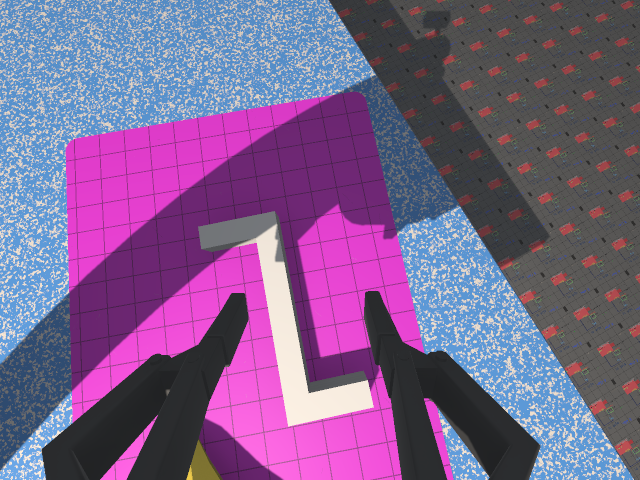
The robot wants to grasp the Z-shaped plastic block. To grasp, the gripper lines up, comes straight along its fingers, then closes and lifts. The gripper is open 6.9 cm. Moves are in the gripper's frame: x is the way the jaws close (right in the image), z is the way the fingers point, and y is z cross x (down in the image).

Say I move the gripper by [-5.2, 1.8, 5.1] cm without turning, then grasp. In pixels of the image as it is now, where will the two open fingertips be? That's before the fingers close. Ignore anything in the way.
[202, 288] and [287, 287]

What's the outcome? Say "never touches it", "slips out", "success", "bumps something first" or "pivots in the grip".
bumps something first
